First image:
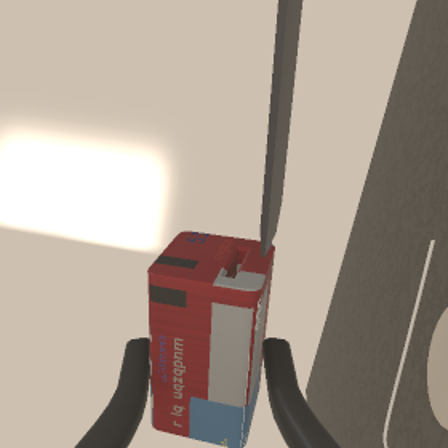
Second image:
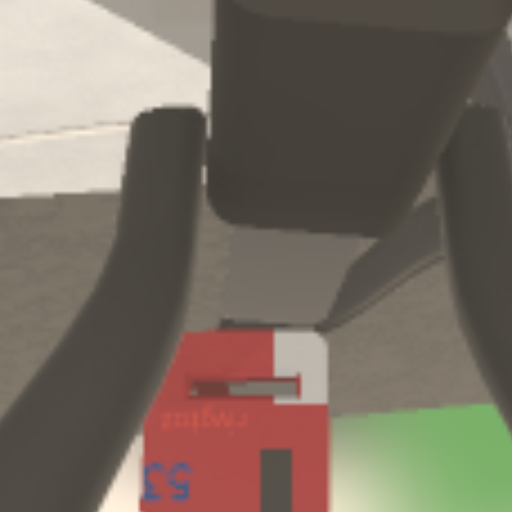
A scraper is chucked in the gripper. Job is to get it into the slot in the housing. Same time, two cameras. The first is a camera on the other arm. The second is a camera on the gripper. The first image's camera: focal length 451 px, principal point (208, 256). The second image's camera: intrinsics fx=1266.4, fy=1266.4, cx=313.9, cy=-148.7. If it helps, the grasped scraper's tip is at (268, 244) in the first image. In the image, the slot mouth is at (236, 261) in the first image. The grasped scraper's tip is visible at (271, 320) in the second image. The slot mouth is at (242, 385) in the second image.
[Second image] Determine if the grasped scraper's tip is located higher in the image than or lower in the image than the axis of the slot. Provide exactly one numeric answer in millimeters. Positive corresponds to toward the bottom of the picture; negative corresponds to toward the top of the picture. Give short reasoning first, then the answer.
Tip at (271, 320), slot at (242, 385)
Gap along the axis ≈ 8.2 mm
Pushed straight in, it lands at (272, 330)
Its miss has a component of 54.9 px toward the top of the picture
Scale that way ≈ 6.44 px/mm
Offset = 54.9 / 6.44 = 8.5 mm
Answer: -8.5
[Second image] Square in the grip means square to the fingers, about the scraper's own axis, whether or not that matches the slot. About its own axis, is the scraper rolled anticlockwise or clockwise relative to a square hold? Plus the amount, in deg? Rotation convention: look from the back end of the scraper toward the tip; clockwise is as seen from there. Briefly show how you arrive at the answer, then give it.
Across its tip, its midline runs from (231, 317) to (311, 323)
Square in the fingers, that would run from (231, 319) to (311, 320)
So it's rolled about 4° clockwise
Answer: Clockwise, 4°
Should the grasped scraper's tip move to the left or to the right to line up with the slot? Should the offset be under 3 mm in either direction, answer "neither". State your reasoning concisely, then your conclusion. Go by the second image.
Tip at (271, 320), slot at (242, 385)
Gap along the axis ≈ 8.2 mm
Pushed straight in, it lands at (272, 330)
Its miss has a component of 28.7 px to the right
Scale that way ≈ 6.08 px/mm
Offset = 28.7 / 6.08 = 4.7 mm
Answer: Left
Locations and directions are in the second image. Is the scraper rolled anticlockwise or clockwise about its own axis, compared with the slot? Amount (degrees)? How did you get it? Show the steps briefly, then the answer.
Across its tip, its midline runs from (231, 317) to (311, 323)
Matched to the slot, that would run from (231, 319) to (311, 320)
So it's rolled about 4° clockwise
Answer: Clockwise, 4°
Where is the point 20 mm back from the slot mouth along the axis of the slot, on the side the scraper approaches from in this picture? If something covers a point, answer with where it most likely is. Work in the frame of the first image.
(241, 187)
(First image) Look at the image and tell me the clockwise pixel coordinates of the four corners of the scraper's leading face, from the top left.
(272, 232), (276, 233), (264, 257), (261, 256)
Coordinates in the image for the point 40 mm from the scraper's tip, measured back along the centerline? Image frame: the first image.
(285, 67)
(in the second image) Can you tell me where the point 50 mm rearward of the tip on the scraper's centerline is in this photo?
(294, 235)
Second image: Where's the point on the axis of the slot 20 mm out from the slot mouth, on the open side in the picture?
(237, 362)
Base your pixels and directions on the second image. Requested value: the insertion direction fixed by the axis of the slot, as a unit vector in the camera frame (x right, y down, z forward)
[-0.01, 0.53, 0.85]
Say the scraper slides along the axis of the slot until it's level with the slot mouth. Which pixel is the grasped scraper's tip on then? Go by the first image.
(265, 274)
